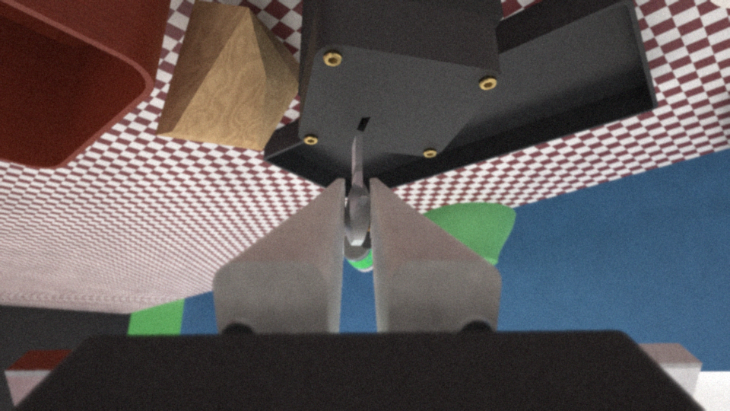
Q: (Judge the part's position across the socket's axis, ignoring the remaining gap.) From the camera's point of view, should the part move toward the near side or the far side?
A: Toward the near side.
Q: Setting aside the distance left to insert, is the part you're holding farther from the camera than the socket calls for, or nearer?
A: Farther
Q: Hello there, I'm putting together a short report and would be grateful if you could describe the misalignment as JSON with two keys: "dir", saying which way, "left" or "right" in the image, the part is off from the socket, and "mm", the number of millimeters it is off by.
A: {"dir": "left", "mm": 3}
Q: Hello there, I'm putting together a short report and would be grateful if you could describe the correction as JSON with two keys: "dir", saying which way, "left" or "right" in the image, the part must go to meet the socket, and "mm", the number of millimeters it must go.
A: {"dir": "right", "mm": 3}
